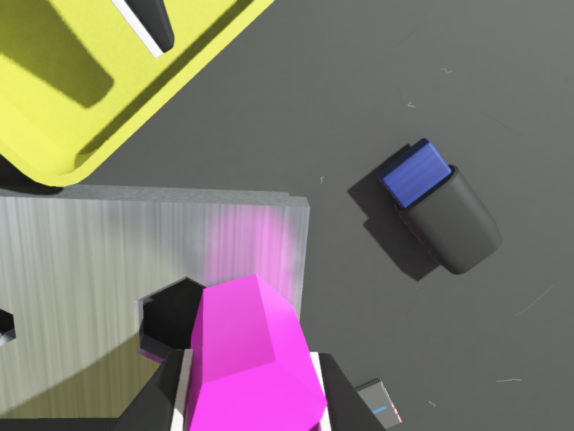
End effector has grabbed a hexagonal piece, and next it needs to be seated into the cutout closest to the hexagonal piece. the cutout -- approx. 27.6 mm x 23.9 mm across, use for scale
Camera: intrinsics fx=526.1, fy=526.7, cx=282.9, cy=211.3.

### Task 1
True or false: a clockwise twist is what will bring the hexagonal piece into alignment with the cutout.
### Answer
False

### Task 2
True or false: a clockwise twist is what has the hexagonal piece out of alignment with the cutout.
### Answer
True

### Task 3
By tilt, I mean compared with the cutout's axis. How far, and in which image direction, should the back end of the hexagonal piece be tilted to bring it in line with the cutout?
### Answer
3° to the left

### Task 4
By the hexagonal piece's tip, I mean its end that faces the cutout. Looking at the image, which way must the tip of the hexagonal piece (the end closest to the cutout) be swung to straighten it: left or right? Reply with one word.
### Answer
right

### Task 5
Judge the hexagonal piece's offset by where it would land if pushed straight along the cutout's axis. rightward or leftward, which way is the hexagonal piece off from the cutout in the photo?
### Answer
rightward

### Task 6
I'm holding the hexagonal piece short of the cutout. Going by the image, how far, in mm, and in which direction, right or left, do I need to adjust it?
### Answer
14 mm, left

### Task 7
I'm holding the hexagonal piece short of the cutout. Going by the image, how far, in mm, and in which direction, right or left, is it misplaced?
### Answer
14 mm, right

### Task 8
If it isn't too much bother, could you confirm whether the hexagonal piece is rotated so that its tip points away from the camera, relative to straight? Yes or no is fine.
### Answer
Yes

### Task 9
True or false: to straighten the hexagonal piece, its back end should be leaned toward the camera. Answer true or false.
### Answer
false

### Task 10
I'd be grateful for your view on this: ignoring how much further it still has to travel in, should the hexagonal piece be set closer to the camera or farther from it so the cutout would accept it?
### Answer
farther

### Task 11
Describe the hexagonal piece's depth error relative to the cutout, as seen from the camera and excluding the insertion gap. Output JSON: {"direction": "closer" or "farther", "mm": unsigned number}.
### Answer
{"direction": "closer", "mm": 3}
